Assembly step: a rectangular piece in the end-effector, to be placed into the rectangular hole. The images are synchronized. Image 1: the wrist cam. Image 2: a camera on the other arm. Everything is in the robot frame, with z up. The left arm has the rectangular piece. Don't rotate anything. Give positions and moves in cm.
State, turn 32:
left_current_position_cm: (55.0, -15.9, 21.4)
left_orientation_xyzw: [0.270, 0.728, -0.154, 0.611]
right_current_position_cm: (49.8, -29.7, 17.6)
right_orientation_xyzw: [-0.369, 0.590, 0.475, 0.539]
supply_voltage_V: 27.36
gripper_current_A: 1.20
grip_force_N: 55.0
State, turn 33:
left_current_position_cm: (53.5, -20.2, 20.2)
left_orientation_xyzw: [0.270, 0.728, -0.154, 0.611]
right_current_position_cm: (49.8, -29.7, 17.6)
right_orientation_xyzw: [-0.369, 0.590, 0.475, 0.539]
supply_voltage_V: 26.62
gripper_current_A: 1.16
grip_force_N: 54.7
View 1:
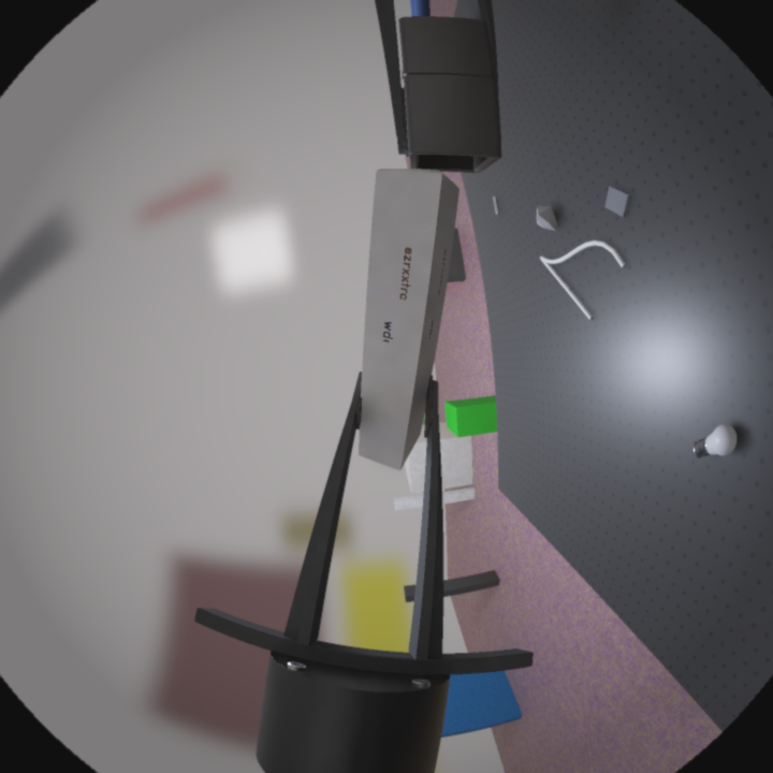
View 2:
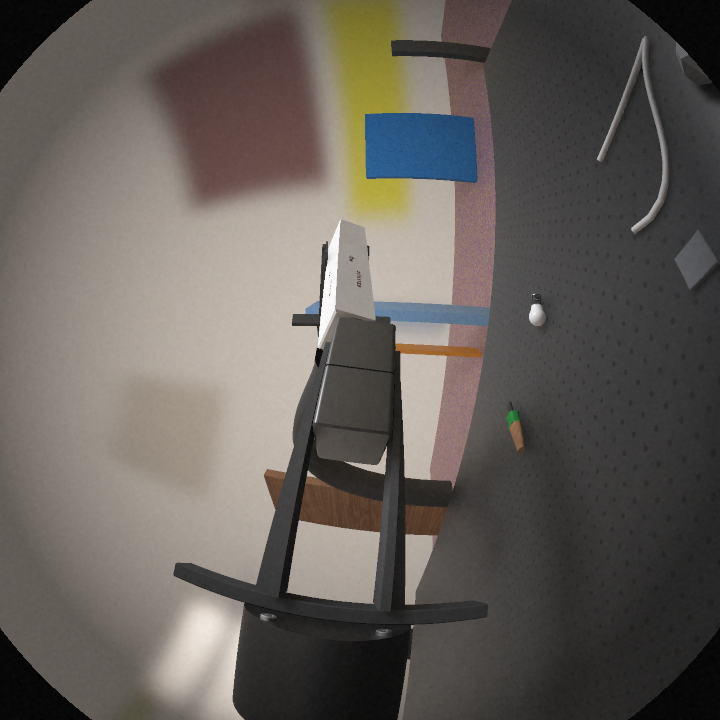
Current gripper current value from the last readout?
1.16 A
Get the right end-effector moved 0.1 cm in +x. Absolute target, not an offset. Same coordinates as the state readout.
(49.9, -29.7, 17.6)
